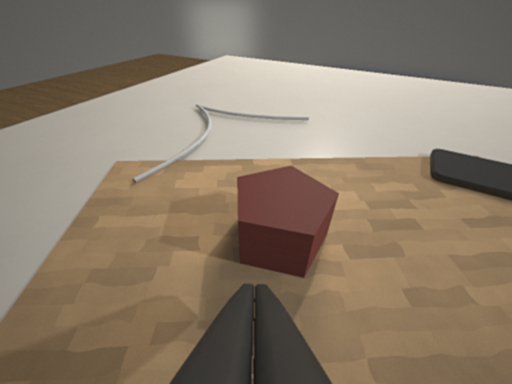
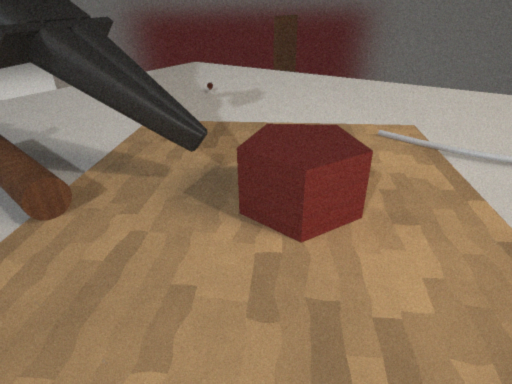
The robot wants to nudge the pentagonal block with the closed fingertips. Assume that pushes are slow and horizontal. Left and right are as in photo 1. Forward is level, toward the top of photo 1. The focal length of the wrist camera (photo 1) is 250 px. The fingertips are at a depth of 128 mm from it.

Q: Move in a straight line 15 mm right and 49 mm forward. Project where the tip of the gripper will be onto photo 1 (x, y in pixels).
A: (277, 227)

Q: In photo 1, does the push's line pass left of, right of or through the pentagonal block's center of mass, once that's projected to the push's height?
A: Through it

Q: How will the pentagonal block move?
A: It slides along with almost no turn.

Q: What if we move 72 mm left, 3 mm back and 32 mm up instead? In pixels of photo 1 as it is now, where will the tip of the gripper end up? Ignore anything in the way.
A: (85, 264)

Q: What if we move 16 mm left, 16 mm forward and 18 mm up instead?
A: (223, 249)
